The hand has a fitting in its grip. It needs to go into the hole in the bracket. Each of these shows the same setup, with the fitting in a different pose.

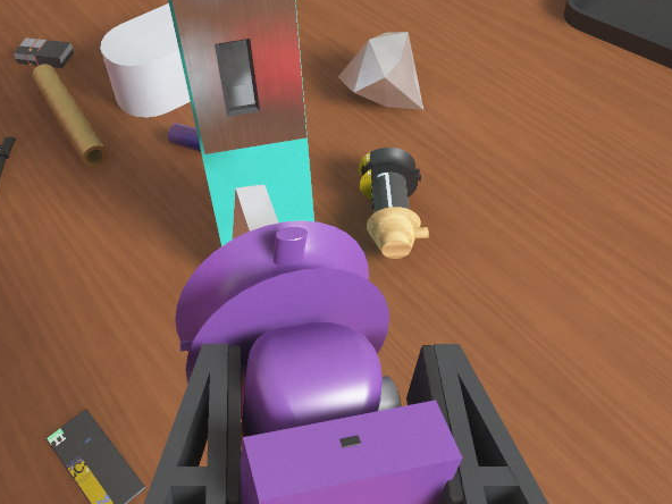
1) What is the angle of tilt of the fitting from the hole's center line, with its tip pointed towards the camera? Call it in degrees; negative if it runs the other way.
0
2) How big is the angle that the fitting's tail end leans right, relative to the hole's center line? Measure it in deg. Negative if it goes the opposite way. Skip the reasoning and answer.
+7
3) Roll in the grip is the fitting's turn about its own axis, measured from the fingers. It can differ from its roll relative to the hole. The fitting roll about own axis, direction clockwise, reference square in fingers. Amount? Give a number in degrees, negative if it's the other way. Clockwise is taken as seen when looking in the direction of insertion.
+3
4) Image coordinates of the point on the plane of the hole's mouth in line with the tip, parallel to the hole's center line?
(224, 70)

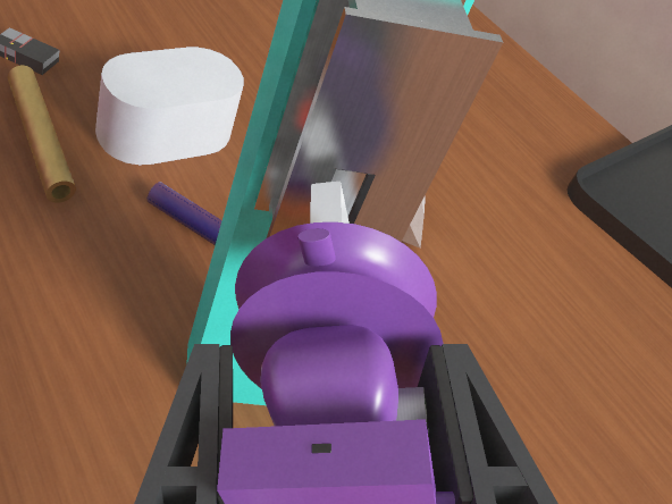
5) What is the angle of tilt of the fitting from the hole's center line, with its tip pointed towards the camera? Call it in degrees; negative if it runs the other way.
0
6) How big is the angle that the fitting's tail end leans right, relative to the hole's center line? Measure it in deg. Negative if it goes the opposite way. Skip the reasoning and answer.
-5
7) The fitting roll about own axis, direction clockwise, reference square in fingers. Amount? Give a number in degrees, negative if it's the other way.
-13
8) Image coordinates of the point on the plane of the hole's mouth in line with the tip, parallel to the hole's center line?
(332, 204)

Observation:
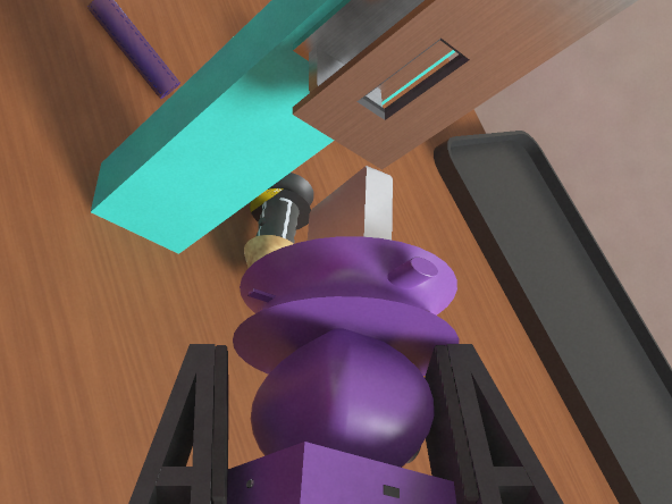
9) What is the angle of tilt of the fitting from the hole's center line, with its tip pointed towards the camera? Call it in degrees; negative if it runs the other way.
+6
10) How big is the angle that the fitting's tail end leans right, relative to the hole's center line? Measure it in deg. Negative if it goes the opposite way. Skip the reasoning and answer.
-5
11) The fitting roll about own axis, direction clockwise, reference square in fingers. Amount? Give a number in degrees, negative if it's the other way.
+27
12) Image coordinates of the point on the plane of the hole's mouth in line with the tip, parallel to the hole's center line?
(344, 102)

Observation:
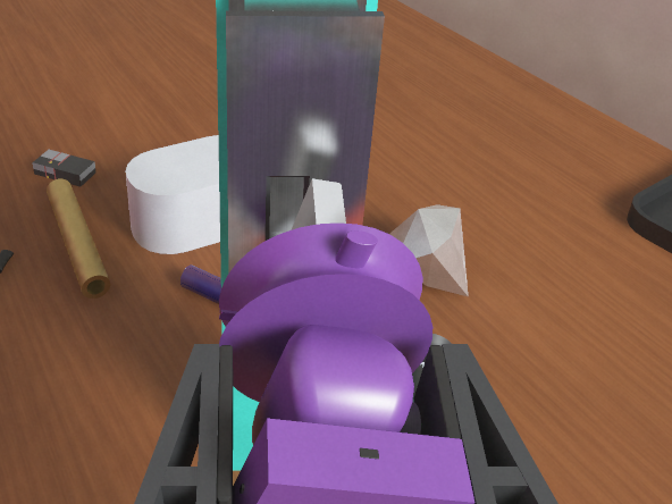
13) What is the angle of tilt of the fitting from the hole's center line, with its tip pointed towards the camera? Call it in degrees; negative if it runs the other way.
+12
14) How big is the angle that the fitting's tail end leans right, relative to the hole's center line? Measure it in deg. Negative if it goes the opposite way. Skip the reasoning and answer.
-1
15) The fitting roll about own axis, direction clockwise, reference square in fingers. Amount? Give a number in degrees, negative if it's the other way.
+13
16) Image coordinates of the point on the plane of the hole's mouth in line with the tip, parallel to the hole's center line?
(310, 203)

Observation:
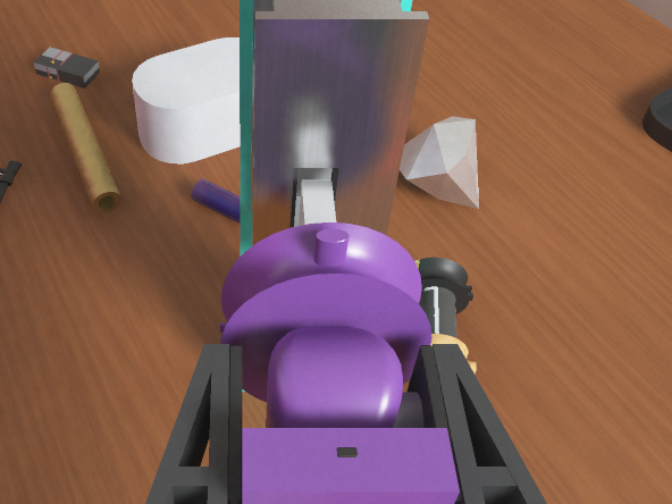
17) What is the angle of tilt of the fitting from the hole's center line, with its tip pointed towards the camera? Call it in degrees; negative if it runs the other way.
0
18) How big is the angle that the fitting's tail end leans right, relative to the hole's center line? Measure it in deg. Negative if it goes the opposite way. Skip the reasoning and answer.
0
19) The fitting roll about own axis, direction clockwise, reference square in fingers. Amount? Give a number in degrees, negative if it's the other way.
0
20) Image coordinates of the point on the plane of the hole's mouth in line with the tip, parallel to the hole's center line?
(312, 208)

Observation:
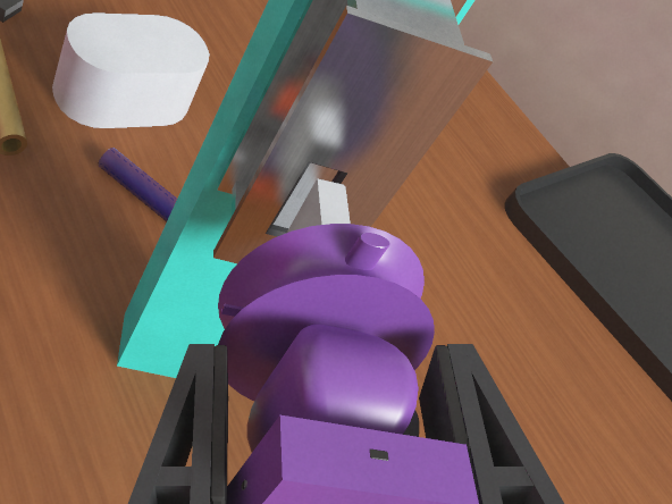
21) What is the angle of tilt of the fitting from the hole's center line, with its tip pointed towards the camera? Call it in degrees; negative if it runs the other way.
+1
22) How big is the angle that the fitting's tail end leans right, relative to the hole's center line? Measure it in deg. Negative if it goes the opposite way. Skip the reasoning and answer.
+1
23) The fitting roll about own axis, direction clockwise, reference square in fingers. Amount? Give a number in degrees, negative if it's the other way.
+18
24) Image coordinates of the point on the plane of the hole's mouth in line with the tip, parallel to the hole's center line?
(310, 195)

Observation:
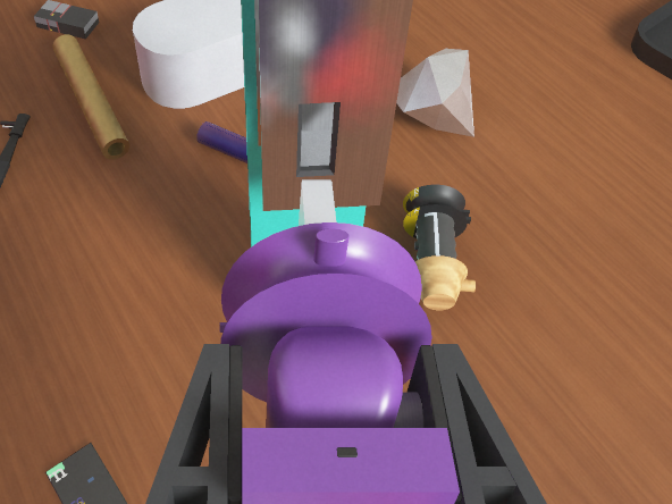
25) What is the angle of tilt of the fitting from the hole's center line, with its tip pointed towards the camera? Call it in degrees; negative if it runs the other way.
-4
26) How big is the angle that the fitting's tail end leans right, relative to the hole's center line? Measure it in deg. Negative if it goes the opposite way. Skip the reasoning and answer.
-2
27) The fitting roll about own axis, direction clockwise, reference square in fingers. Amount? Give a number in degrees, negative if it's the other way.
0
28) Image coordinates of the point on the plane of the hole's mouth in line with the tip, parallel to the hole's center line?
(304, 143)

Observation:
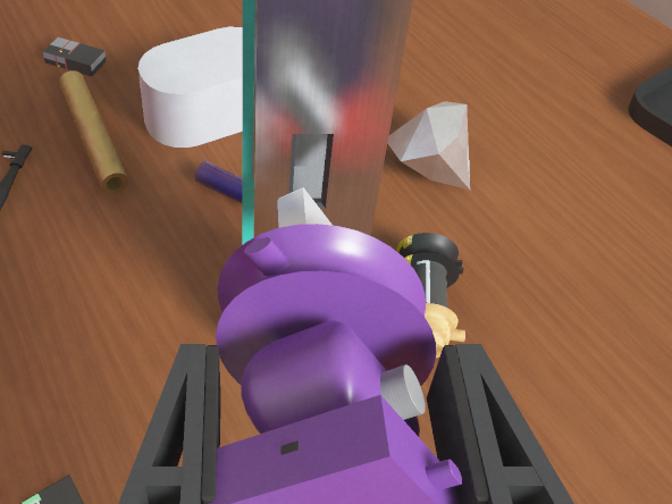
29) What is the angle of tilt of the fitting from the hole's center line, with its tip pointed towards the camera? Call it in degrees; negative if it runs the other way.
-4
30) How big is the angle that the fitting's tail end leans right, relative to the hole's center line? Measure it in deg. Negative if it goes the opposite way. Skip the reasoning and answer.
0
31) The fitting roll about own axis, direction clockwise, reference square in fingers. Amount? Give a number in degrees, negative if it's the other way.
-32
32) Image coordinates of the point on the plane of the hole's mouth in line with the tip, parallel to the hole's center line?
(309, 165)
